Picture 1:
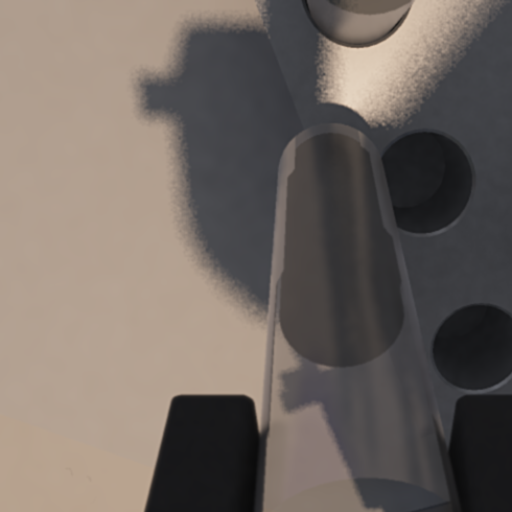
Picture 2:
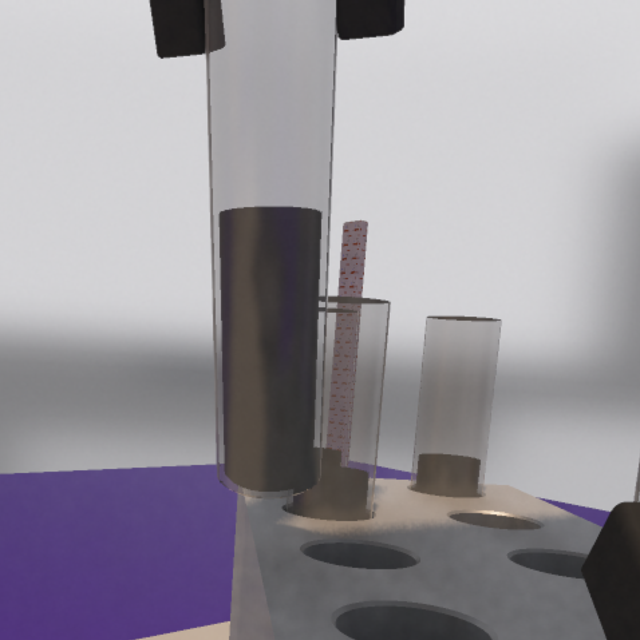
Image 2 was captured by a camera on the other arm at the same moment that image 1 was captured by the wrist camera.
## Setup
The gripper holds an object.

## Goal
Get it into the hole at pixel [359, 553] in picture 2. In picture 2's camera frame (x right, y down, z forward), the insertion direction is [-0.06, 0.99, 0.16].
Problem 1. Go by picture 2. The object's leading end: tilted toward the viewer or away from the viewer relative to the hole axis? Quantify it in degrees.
away, 17°
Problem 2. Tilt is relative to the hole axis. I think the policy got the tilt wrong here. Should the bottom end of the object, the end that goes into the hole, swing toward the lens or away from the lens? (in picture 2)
toward
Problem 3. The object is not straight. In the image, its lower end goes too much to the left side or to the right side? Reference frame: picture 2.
right
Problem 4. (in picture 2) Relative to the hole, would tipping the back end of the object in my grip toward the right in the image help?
Yes
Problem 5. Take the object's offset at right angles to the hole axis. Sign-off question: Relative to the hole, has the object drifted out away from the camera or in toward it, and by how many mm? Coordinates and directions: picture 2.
Out away from the camera, 8.2 mm
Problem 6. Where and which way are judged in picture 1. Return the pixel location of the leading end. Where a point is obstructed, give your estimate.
[331, 174]
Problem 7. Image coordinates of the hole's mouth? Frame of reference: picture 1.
[423, 184]
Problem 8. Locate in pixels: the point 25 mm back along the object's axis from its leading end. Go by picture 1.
[335, 229]
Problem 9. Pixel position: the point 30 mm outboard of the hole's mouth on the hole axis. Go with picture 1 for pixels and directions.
[442, 202]
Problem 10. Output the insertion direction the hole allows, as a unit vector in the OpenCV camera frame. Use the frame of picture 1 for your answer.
[-0.03, -0.37, 0.93]
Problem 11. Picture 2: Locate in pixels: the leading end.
[268, 477]
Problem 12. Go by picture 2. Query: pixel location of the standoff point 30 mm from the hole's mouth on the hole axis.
[372, 405]
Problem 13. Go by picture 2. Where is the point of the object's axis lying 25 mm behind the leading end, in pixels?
[269, 365]
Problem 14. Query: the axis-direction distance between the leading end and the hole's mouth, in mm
12.9 mm
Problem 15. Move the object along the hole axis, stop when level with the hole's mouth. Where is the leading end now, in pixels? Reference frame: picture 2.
[264, 536]
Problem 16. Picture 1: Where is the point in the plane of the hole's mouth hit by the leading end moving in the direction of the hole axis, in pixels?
[331, 168]
